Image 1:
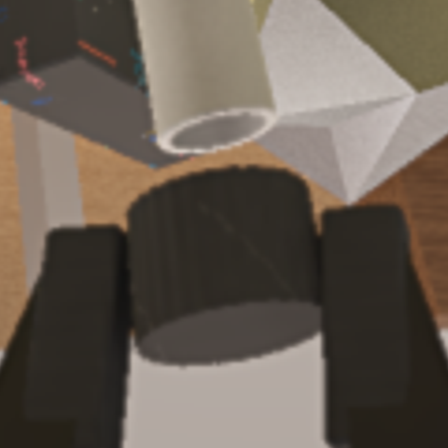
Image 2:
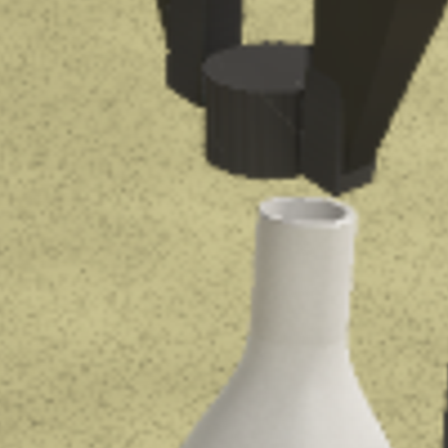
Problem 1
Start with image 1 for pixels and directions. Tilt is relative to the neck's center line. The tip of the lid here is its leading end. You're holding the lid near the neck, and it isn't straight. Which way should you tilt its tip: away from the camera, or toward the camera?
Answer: toward
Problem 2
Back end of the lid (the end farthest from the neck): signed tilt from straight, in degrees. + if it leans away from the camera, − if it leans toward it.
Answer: -7°
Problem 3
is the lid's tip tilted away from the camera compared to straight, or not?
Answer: yes
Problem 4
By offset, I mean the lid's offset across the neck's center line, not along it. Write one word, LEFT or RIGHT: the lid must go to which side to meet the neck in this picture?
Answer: RIGHT
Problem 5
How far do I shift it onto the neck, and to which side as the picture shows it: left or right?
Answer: 1.6 mm to the right
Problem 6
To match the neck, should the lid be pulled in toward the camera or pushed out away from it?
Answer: Pushed out
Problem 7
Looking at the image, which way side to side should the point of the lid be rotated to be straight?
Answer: Left
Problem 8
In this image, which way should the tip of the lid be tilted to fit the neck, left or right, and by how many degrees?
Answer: Left, 3 degrees
